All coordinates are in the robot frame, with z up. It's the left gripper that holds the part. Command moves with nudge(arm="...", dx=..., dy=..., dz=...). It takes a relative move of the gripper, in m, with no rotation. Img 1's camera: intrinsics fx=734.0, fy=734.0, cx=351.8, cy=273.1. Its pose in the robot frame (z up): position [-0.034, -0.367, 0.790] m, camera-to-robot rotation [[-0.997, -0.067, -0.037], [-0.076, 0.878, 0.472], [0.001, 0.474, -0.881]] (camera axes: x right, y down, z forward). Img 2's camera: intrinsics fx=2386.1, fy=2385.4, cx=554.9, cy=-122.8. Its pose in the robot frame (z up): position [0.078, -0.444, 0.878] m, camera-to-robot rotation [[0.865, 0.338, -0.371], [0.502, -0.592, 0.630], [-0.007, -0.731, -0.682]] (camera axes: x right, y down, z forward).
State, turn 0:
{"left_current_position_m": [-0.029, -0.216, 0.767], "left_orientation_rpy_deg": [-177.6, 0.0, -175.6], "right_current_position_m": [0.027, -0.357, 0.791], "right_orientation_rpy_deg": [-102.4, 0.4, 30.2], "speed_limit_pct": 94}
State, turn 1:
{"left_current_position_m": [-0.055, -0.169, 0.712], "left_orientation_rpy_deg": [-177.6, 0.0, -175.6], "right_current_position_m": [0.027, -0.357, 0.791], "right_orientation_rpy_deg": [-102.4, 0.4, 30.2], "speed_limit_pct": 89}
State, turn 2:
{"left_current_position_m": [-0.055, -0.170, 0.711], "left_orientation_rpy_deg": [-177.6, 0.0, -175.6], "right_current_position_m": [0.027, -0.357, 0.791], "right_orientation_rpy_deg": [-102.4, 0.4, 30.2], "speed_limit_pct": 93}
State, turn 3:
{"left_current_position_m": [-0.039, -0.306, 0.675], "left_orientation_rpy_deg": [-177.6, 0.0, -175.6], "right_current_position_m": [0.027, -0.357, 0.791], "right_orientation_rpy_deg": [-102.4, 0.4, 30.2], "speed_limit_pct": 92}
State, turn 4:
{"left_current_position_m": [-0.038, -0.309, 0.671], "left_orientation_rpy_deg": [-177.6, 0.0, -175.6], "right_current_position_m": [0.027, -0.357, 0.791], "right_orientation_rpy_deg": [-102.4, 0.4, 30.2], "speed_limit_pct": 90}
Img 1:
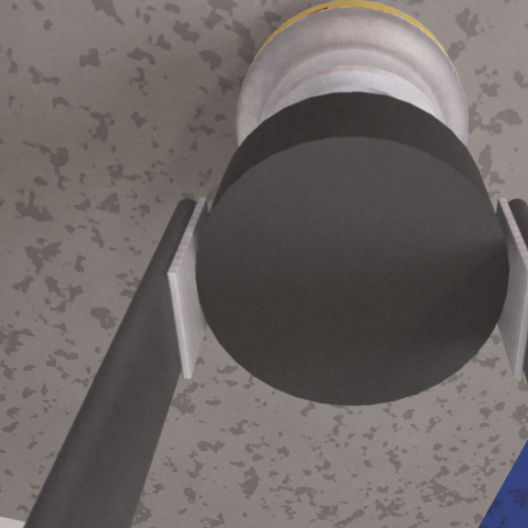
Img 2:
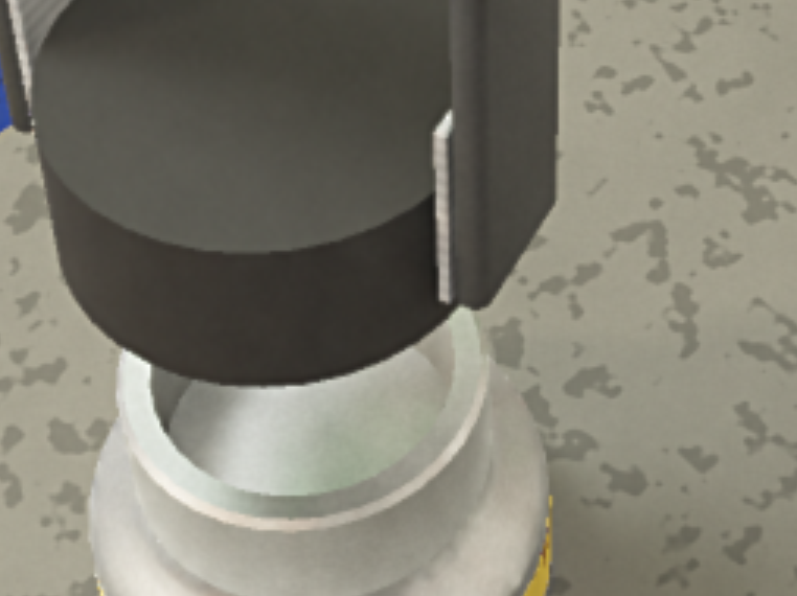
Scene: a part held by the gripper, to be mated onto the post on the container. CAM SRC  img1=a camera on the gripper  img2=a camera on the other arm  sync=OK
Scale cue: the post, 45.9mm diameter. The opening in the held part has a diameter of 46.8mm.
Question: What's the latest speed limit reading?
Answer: 90%

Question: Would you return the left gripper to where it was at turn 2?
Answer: nudge(arm="left", dx=-0.017, dy=0.139, dz=0.040)

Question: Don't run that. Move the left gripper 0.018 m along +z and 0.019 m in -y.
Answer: nudge(arm="left", dx=0.000, dy=-0.019, dz=0.018)

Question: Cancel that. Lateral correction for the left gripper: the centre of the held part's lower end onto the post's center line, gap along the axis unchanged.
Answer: nudge(arm="left", dx=0.000, dy=0.000, dz=0.000)
